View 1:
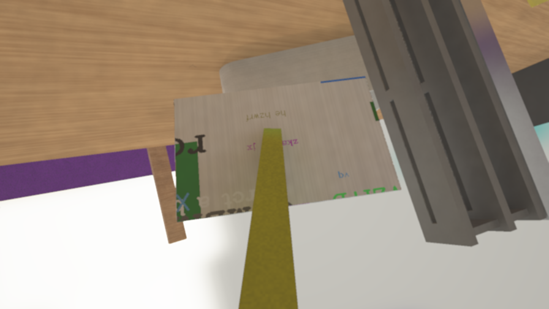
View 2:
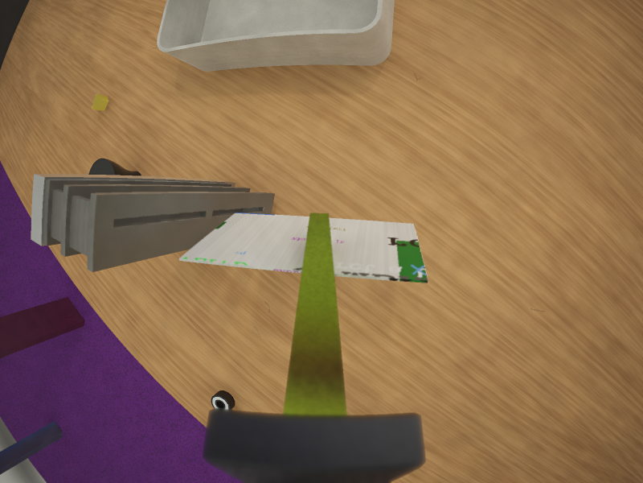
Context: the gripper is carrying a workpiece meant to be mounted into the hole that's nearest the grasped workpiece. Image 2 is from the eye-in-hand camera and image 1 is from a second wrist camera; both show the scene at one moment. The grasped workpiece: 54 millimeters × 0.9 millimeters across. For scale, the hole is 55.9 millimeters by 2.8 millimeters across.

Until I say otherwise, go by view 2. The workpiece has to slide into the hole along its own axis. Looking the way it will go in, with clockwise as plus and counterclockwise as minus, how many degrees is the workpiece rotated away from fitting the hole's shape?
-14°
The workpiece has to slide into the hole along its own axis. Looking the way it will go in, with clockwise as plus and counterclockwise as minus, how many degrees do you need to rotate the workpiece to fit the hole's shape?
+14°
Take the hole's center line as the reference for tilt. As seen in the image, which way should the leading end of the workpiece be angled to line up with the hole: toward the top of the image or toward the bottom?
top
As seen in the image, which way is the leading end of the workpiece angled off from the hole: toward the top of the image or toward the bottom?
bottom
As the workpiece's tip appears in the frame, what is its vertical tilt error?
Tip tilted down
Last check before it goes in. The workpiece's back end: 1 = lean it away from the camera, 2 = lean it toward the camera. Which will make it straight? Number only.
2
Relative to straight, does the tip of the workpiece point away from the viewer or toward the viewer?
toward
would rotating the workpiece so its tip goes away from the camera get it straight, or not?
yes
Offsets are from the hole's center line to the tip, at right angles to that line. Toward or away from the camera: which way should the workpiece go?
Toward the camera
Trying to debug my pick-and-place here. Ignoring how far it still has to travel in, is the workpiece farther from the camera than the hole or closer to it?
Farther
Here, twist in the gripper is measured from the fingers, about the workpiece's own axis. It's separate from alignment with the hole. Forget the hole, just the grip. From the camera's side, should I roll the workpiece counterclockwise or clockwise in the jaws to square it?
counterclockwise
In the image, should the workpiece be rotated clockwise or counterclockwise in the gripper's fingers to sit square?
counterclockwise
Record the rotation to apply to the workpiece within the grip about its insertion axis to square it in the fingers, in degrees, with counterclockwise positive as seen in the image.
+22°
